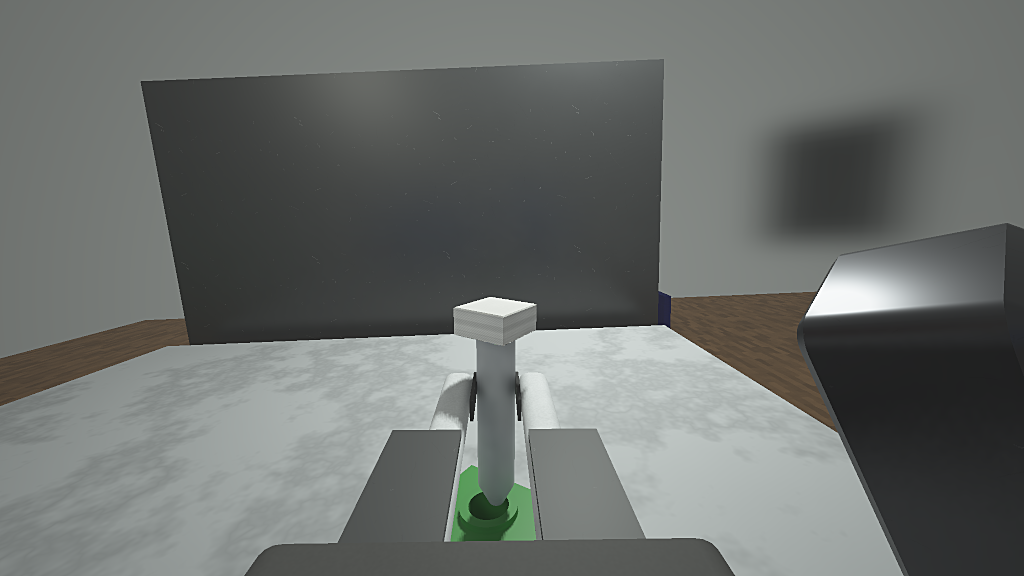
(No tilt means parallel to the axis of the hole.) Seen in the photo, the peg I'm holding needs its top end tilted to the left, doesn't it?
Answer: Yes
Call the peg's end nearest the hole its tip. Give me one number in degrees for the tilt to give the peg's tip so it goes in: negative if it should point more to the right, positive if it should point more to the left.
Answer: -2°
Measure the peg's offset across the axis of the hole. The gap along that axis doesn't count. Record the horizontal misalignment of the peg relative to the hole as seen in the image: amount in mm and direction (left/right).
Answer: 4.0 mm right
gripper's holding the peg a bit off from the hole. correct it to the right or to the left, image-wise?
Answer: to the left
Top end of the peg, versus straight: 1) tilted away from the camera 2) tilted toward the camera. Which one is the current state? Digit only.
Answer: 2
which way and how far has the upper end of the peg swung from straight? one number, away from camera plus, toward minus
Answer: -2°
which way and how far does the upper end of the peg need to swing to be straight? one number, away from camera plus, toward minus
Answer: +2°
